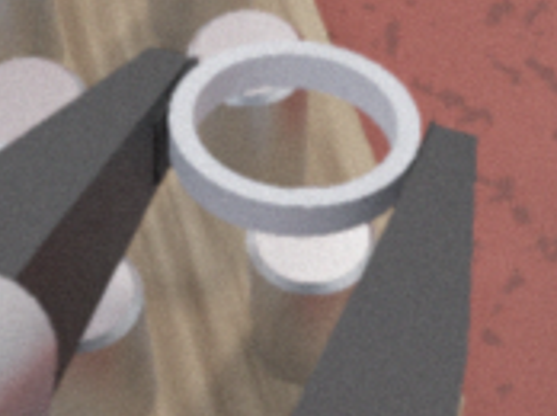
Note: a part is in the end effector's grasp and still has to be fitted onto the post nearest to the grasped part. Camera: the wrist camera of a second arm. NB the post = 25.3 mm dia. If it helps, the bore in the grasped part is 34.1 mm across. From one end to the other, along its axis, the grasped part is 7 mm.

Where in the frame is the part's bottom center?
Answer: (292, 152)
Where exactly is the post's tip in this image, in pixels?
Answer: (312, 234)
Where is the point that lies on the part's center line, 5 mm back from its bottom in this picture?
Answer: (294, 129)
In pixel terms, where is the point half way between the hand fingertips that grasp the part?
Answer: (311, 119)
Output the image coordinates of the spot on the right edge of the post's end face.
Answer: (368, 235)
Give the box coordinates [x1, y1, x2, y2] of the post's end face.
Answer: [256, 188, 368, 281]
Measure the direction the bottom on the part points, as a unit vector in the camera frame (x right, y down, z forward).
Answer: [-0.07, 0.62, 0.78]
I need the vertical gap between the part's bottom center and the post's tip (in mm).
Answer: 38
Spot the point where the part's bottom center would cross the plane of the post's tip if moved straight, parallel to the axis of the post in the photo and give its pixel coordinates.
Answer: (292, 275)
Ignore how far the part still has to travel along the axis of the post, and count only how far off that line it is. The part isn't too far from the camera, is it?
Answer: No, it isn't.
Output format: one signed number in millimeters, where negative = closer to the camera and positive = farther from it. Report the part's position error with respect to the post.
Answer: -9
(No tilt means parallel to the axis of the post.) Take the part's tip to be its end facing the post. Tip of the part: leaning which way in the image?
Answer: Left
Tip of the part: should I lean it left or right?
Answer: Right.
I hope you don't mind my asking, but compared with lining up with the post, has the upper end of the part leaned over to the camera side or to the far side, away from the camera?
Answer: Far side
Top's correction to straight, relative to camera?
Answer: 12.0° toward the camera.
